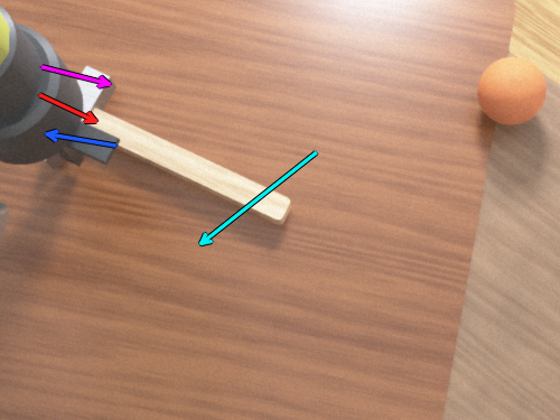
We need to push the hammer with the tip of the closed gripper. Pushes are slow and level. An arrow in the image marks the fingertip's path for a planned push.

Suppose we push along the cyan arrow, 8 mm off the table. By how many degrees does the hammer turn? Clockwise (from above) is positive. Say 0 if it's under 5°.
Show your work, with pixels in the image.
The push goes from [315, 153] to [201, 243].
In the image, it goes mostly left.
The center of mass is at [93, 118].
The push's line passes below the center of mass.
Pushing left, below the center of mass, turns it clockwise.
Answer: 27
